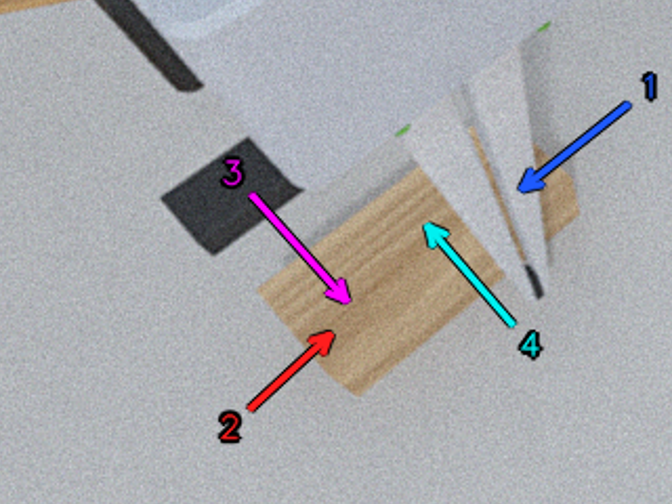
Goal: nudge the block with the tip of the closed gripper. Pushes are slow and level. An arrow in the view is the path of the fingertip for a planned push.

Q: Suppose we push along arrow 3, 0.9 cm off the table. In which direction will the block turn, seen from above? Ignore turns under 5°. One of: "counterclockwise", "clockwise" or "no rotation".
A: counterclockwise
